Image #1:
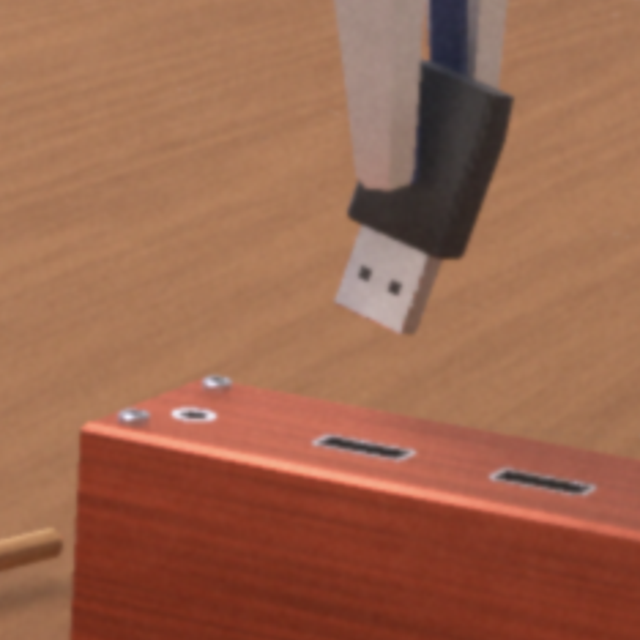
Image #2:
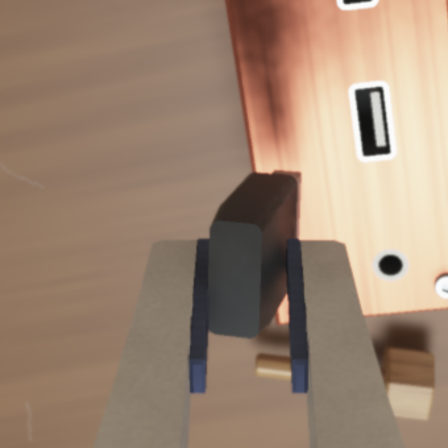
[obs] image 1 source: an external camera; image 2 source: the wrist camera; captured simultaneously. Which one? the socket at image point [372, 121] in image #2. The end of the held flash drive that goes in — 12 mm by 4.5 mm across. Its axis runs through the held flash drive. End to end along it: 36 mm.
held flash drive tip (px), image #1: [374, 319]
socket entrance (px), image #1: [363, 447]
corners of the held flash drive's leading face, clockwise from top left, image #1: [333, 302], [349, 303], [416, 335], [400, 334]
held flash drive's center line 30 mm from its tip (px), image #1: [447, 115]
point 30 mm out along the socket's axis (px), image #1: [381, 232]
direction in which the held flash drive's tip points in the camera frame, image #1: [-0.31, 0.89, 0.35]
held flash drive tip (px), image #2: [286, 207]
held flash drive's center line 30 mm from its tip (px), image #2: [243, 266]
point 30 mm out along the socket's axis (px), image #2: [379, 205]
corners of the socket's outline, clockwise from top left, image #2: [353, 88], [383, 84], [392, 154], [362, 157]
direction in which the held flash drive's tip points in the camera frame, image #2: [0.22, -0.12, 0.97]
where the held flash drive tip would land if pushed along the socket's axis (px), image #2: [289, 167]
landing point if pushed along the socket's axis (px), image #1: [366, 418]
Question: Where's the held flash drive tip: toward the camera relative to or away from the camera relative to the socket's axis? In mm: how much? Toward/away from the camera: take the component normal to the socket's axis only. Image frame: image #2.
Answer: away, 8.4 mm
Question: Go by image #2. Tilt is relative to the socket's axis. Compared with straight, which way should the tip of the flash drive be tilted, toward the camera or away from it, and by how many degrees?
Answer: Toward the camera, 12°
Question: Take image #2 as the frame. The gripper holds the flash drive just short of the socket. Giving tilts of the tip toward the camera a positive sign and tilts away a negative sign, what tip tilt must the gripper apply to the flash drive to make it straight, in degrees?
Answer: +12°
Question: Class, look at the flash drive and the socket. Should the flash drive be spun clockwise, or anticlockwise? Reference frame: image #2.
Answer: anticlockwise
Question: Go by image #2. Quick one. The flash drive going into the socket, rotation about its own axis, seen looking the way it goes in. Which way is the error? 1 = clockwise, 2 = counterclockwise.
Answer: 1
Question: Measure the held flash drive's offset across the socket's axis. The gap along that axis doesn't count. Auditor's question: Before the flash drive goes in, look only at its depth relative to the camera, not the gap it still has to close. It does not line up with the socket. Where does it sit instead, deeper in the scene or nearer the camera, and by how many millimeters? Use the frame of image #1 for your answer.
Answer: Deeper in the scene, 16.2 mm
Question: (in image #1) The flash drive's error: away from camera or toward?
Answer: Away from the camera.
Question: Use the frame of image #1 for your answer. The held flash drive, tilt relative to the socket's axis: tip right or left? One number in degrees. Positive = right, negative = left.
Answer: -15
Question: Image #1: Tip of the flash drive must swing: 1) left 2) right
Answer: 2
